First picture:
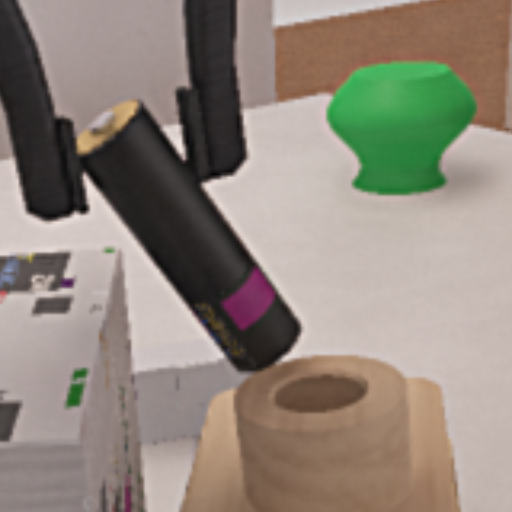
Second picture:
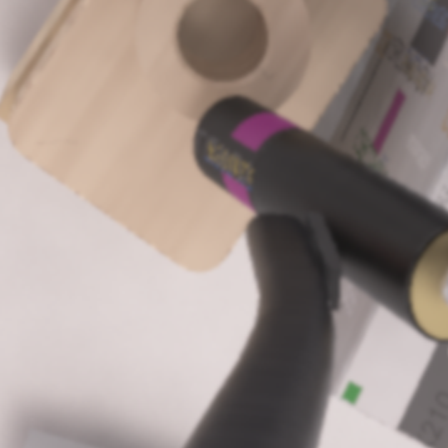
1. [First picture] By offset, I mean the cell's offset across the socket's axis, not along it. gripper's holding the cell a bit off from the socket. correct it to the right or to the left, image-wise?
to the right
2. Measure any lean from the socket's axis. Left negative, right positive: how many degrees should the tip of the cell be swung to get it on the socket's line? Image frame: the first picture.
-25°
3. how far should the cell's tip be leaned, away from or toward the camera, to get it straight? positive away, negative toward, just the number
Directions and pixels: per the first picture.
-10°
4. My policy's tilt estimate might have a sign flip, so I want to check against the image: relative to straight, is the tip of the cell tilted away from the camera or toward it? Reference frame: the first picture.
The tip is tilted away from the camera.
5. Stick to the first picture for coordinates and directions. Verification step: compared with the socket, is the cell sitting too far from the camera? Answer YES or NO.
YES
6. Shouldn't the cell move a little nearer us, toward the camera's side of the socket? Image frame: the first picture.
Yes
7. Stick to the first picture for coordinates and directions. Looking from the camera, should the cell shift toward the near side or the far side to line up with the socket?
Near side
